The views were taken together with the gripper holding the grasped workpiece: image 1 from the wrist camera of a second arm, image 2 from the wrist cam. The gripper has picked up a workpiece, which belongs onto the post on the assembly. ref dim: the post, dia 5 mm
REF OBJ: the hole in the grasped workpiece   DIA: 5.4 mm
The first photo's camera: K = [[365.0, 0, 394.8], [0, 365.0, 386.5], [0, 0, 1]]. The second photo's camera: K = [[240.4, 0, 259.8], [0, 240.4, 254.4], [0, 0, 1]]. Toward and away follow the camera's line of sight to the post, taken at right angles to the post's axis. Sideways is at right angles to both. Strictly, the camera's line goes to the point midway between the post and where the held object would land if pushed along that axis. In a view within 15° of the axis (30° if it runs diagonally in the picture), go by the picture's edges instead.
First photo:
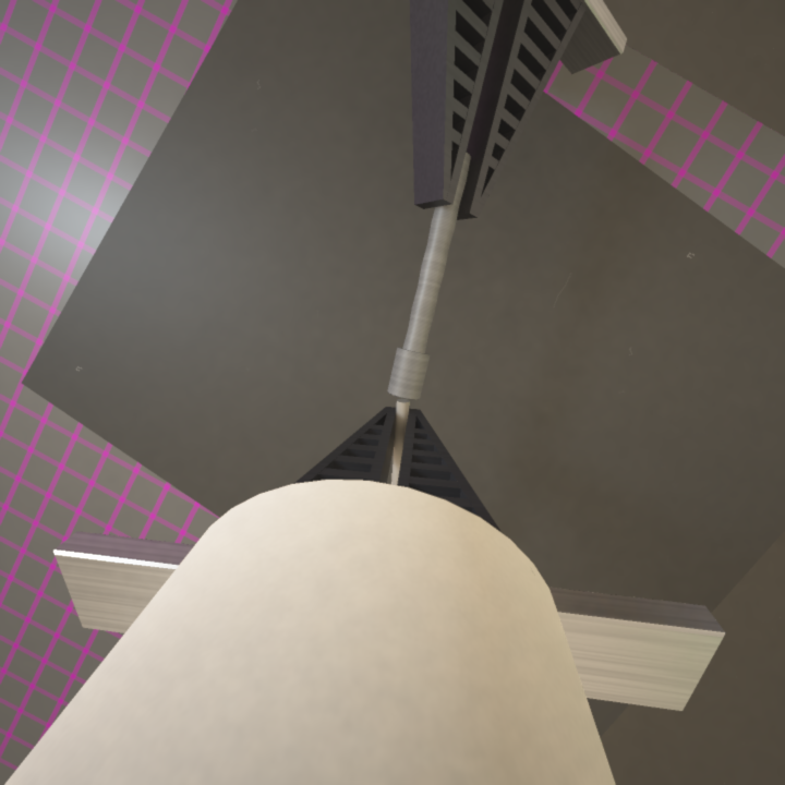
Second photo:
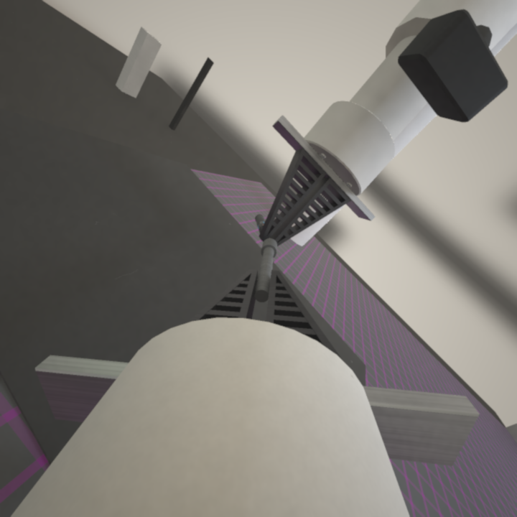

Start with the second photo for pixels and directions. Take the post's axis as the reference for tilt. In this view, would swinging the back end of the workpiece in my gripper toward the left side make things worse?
Yes

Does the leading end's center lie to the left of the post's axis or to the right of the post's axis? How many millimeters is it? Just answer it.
0.0 mm

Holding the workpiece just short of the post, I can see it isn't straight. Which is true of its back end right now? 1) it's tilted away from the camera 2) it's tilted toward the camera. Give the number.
2

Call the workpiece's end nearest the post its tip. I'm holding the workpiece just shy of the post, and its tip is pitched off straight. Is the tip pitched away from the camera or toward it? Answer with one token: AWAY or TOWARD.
AWAY
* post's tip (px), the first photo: (403, 400)
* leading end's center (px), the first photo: (403, 395)
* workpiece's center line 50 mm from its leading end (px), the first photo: (433, 265)
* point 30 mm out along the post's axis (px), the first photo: (408, 323)
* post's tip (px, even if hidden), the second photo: (269, 244)
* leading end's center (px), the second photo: (269, 245)
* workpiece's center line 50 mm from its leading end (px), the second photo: (266, 268)
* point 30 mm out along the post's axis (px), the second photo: (274, 257)
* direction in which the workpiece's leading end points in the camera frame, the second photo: [0.09, -0.36, 0.93]
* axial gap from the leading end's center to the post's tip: 2.3 mm
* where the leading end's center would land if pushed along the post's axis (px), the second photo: (269, 244)
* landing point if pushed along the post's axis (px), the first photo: (403, 400)
